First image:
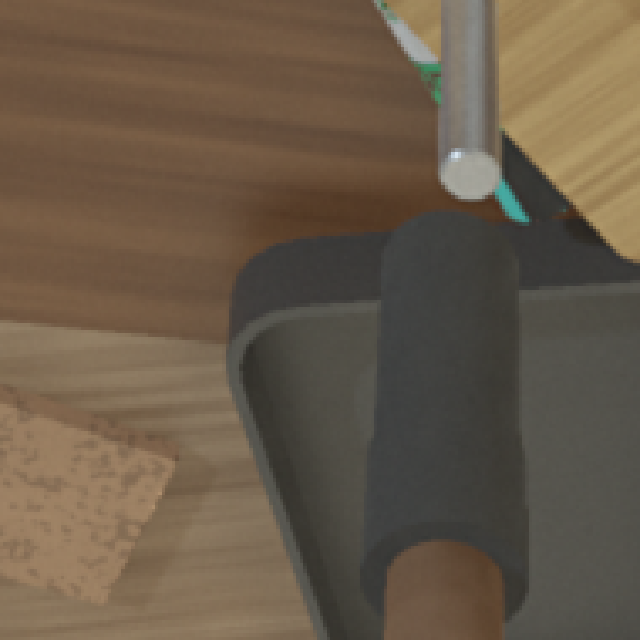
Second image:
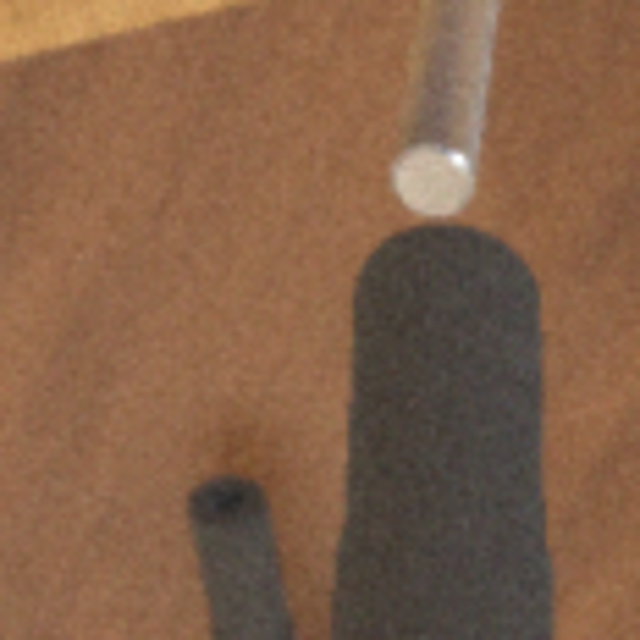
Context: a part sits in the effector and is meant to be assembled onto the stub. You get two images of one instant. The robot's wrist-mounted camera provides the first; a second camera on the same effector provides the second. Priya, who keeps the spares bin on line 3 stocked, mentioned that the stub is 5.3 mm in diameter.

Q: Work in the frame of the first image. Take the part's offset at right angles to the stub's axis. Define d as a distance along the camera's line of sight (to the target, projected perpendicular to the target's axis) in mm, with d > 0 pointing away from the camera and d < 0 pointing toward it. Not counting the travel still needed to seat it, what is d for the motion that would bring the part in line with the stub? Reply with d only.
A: 2
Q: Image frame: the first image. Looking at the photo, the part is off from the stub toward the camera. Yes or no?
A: Yes
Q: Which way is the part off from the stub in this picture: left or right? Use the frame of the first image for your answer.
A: left
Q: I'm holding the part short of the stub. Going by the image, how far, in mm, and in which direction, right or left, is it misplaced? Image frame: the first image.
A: 2 mm, left
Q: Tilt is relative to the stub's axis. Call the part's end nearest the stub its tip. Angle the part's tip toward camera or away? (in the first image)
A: toward
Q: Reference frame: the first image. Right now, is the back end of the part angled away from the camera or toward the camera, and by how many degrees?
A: Toward the camera, 4 degrees
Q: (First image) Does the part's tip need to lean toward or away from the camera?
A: It needs to lean toward the camera.
